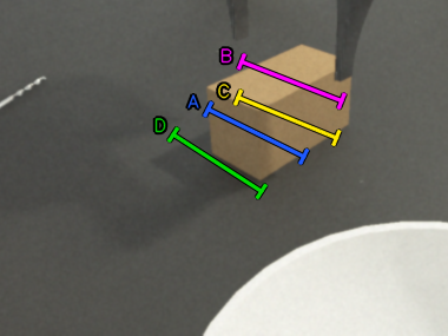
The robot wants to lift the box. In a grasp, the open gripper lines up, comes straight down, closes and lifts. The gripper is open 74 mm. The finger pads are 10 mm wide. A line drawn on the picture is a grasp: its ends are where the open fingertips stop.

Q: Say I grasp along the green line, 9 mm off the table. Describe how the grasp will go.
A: The fingers miss it, and close on air.
